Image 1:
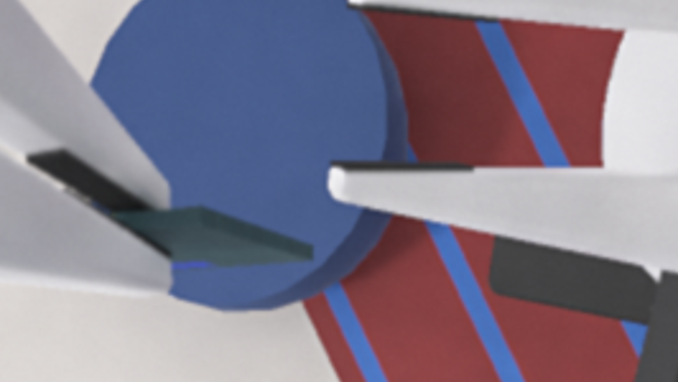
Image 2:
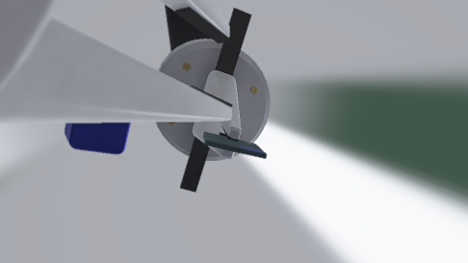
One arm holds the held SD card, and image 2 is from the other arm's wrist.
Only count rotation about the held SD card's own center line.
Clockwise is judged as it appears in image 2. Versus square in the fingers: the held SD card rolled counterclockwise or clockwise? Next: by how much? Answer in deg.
Counterclockwise, 4°
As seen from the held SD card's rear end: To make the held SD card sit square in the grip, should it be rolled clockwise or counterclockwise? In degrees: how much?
Counterclockwise, 4°
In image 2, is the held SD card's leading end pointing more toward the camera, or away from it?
Toward
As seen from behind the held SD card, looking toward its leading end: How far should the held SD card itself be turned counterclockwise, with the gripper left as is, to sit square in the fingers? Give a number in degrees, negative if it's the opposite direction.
4
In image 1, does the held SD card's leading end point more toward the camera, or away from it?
Away
